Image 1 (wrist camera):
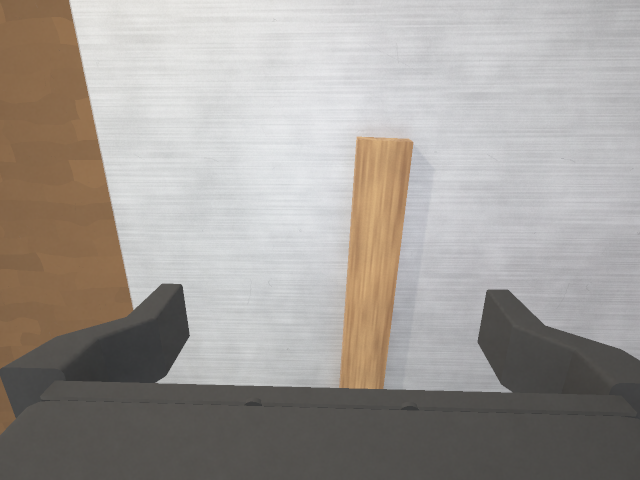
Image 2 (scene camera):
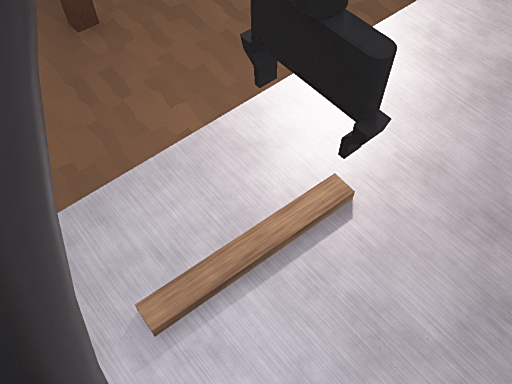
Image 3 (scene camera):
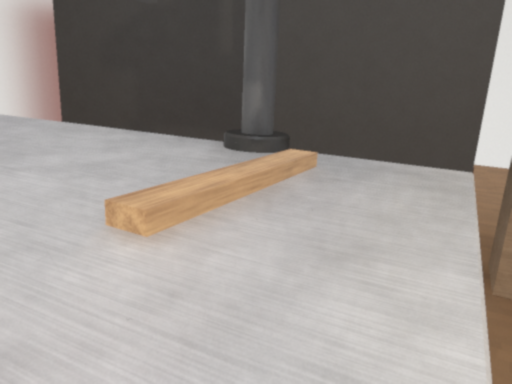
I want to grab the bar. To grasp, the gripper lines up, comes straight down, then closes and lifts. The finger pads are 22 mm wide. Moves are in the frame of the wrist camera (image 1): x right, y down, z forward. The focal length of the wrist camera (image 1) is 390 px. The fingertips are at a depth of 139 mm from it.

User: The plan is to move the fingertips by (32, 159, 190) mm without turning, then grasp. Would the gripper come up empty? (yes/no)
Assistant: no
